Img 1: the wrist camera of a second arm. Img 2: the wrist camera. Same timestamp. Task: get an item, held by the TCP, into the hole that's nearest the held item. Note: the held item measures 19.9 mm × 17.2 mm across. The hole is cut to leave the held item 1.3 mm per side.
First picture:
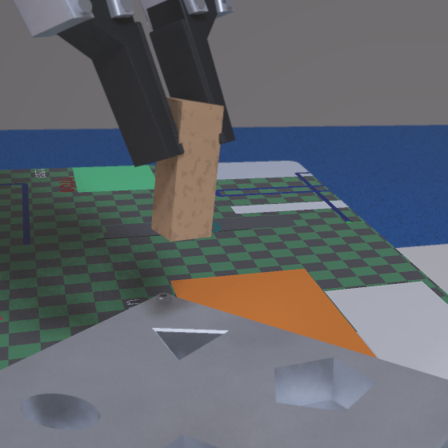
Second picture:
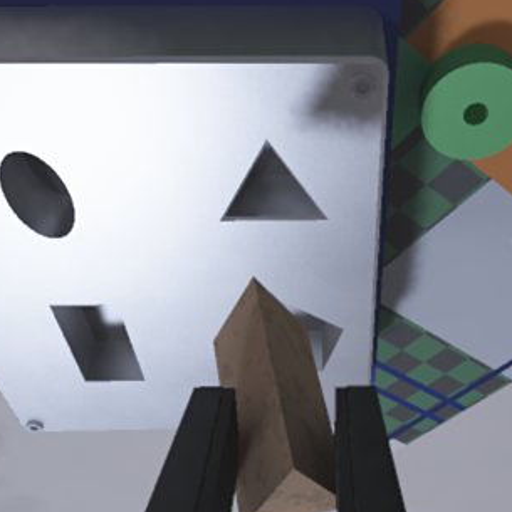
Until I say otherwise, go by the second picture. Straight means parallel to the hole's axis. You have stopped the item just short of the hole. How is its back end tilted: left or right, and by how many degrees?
Right, 11°
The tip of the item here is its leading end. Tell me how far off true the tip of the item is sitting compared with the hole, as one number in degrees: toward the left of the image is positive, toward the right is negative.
11°
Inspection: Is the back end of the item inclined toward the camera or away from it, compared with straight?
The back end is inclined 2° toward the camera.
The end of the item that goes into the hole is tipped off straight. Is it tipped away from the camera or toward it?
away
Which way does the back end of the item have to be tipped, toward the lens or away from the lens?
Away from the lens
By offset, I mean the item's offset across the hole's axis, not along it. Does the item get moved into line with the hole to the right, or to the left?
right
